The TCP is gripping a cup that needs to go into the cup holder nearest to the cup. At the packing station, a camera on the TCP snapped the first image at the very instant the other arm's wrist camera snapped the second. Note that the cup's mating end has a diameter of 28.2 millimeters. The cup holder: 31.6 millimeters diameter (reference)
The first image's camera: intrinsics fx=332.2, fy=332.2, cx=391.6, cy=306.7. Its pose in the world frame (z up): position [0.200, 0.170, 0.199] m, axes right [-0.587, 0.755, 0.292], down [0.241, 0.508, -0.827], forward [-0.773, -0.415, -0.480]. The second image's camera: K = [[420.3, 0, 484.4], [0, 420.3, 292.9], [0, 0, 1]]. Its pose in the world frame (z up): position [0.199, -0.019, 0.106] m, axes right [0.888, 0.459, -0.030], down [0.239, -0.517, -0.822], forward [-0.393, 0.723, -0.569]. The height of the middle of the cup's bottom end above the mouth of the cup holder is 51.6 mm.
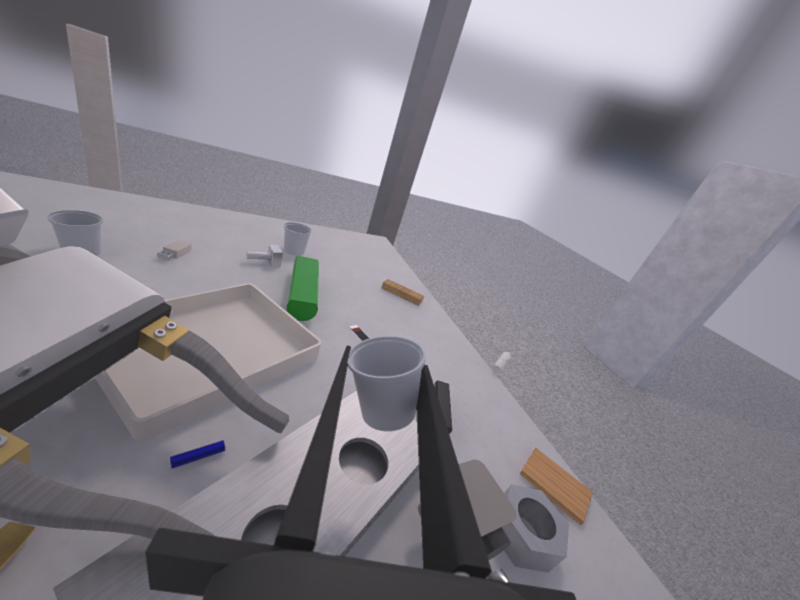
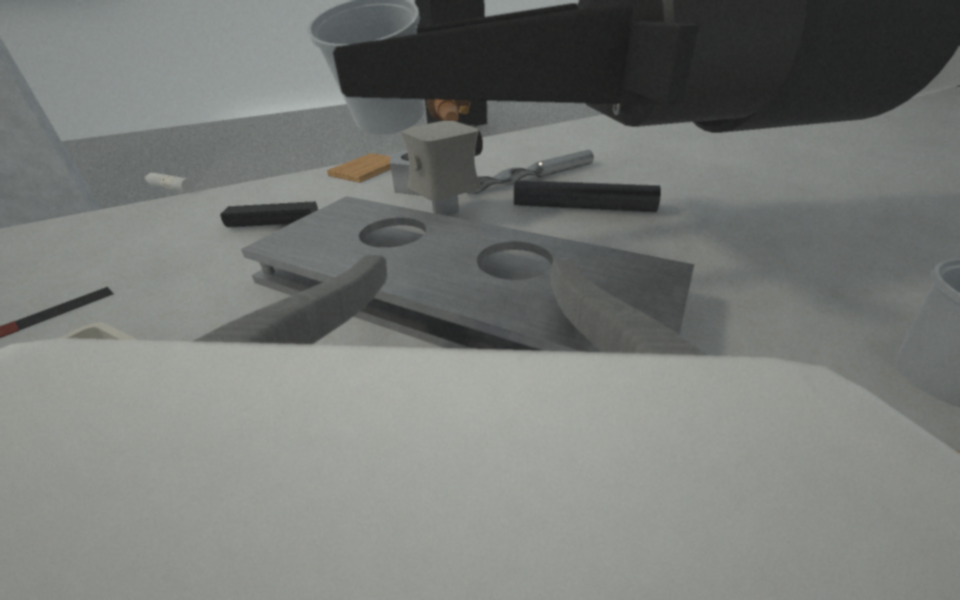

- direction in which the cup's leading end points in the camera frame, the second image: [0.08, 0.58, 0.81]
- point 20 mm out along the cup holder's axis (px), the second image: [385, 190]
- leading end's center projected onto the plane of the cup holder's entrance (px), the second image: [407, 229]
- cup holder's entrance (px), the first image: [364, 459]
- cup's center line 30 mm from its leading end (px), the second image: [367, 33]
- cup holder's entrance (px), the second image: [392, 231]
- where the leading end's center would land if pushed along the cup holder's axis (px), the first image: [364, 470]
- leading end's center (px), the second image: [390, 113]
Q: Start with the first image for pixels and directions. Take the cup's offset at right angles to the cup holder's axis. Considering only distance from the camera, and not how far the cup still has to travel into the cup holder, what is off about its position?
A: It is too close to the camera
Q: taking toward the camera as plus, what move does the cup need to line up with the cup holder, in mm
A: -6 mm
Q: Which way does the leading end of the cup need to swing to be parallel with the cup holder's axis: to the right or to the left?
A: left
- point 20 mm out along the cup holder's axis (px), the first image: [372, 438]
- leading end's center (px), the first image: [388, 411]
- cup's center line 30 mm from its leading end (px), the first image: [386, 362]
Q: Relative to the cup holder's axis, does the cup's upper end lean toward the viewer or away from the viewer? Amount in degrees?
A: away, 1°
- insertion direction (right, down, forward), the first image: [-0.29, 0.83, 0.48]
